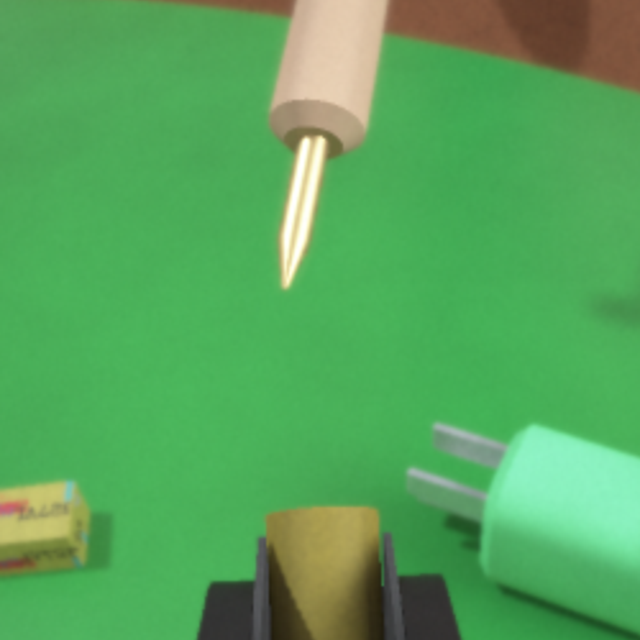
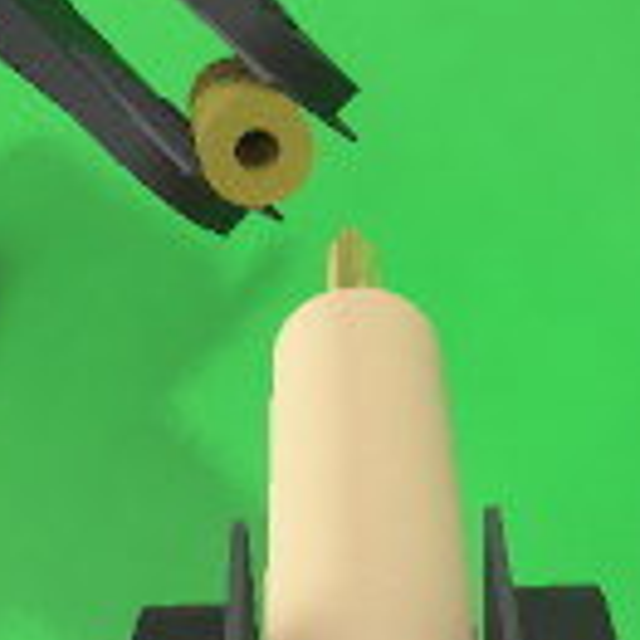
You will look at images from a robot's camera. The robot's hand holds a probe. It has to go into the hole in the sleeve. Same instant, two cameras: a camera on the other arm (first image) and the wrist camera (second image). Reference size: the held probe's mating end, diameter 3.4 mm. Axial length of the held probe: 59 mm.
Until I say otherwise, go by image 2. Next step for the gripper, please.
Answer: Tilt the probe's back end 6° to the right and 12° toward the top of the picture, pivoting on its tip. Shift the probe 5 mm to the left and 1 mm toward the top of the picture. Then slide it straight in.
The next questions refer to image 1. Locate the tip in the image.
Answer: (284, 289)
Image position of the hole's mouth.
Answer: (321, 513)
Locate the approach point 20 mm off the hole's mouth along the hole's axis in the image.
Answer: (309, 293)
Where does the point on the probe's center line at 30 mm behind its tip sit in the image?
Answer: (332, 50)
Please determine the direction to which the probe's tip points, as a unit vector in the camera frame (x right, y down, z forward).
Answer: [-0.18, 0.96, -0.21]
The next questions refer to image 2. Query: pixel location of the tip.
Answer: (349, 226)
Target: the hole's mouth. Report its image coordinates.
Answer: (257, 151)
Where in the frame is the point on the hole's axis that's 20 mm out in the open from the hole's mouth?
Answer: (280, 206)
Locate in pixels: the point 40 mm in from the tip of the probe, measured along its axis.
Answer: (368, 569)
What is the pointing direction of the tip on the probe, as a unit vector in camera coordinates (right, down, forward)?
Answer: [0.01, -0.53, 0.85]
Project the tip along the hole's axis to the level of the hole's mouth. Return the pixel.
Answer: (314, 161)
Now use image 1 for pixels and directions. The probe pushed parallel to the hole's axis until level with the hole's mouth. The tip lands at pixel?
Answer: (295, 520)
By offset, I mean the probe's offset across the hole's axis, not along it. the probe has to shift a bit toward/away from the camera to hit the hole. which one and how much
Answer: toward, 4 mm
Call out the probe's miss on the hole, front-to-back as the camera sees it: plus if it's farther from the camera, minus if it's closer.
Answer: +4 mm
